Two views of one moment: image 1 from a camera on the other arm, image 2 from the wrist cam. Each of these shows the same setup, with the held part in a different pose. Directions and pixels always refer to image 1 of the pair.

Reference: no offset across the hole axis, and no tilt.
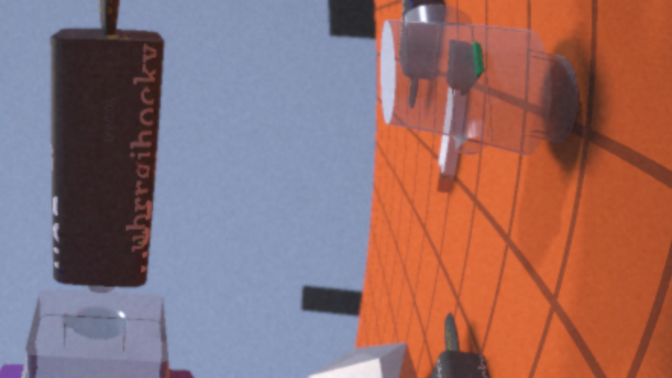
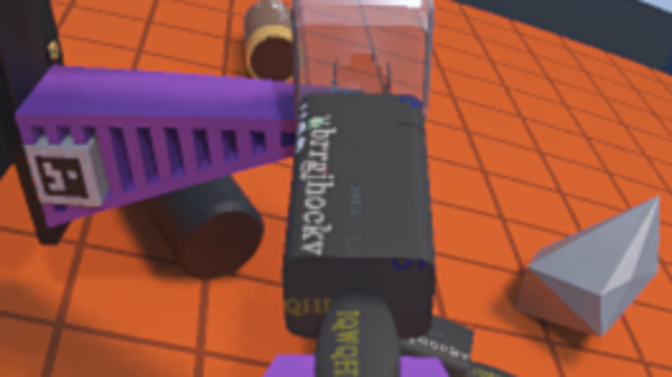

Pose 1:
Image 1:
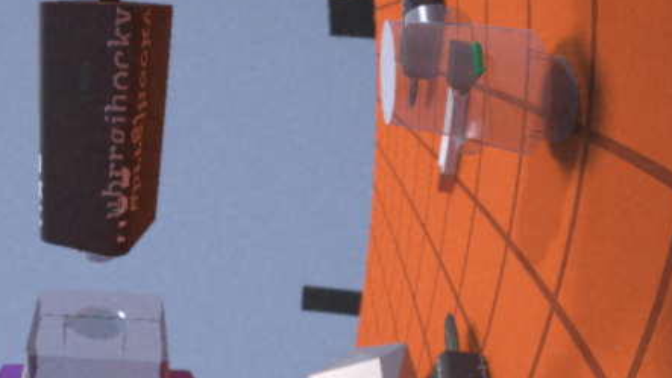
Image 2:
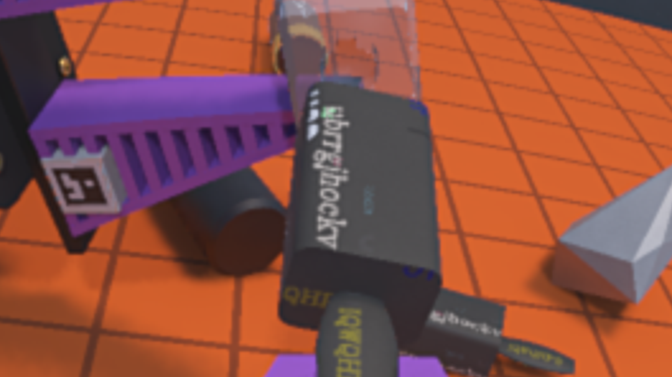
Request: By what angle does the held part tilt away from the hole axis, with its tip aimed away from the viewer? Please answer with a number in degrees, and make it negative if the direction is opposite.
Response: 0
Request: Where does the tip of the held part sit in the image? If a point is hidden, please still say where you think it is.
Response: x=99, y=255
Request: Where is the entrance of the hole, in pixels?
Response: x=99, y=321
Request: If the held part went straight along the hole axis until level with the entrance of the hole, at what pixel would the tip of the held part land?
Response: x=97, y=314
